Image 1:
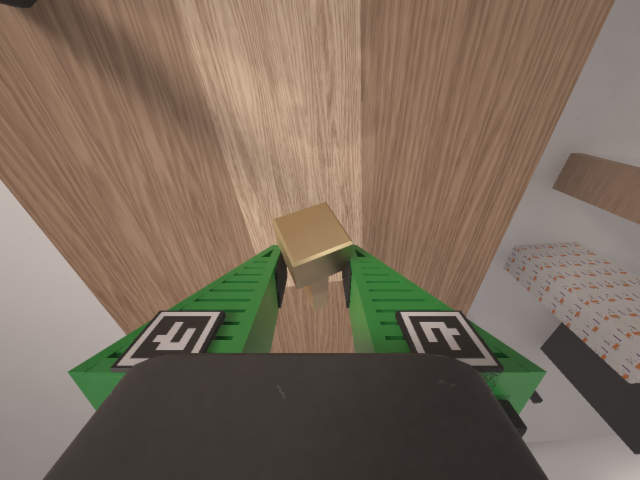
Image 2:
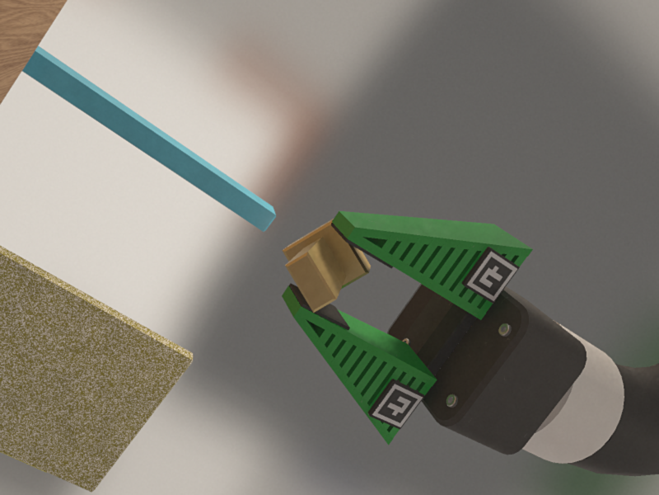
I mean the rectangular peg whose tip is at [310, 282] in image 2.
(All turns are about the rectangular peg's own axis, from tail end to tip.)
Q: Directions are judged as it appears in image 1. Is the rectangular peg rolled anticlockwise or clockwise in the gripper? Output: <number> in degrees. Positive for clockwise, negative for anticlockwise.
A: -25
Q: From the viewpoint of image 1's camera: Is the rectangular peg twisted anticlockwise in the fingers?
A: yes
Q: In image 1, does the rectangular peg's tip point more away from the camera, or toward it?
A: away
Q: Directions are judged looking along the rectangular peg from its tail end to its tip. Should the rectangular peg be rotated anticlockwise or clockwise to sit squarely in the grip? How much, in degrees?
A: 25 deg clockwise
